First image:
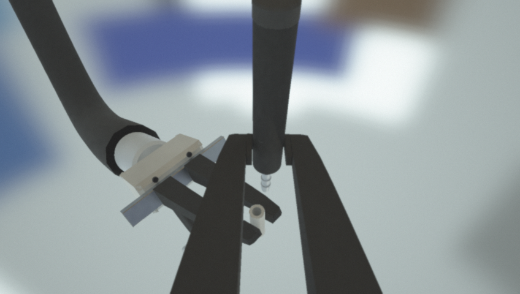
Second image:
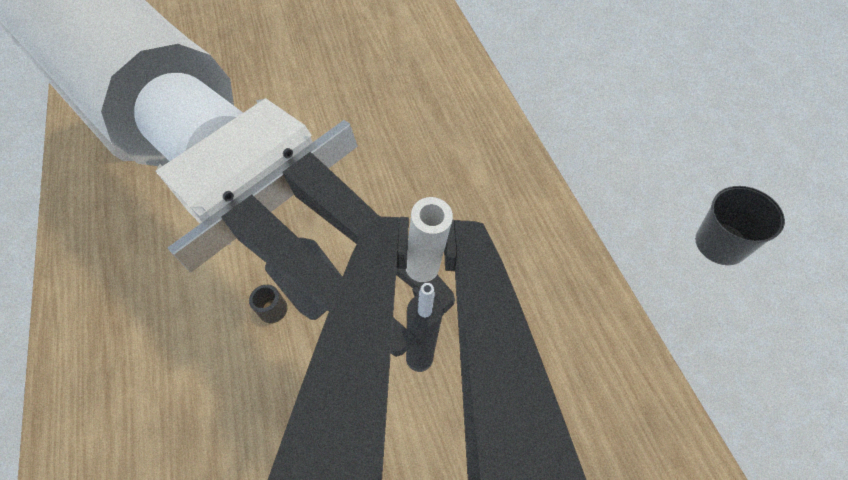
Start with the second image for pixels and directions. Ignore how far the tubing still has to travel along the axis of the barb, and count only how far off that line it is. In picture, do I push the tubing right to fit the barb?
Yes
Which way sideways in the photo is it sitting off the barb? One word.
left
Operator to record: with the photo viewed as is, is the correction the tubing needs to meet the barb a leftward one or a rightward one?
Rightward
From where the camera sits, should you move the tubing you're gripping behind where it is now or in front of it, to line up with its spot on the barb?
Behind
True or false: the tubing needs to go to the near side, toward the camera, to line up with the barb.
False
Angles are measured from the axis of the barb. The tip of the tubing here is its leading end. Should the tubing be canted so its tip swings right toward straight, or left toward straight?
Right
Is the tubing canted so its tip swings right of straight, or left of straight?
Left
